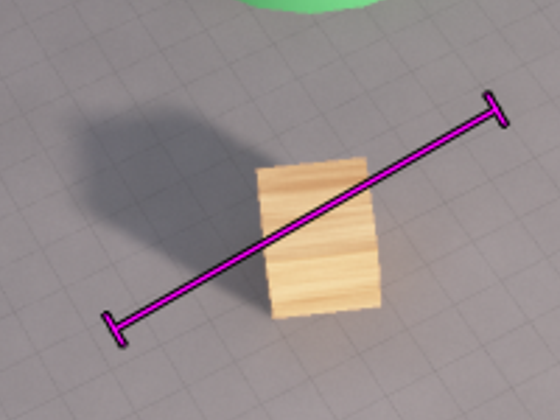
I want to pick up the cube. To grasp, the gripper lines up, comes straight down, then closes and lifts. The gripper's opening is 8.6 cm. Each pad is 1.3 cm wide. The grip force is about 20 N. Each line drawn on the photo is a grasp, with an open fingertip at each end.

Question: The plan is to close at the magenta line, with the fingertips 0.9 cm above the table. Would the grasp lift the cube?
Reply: Yes
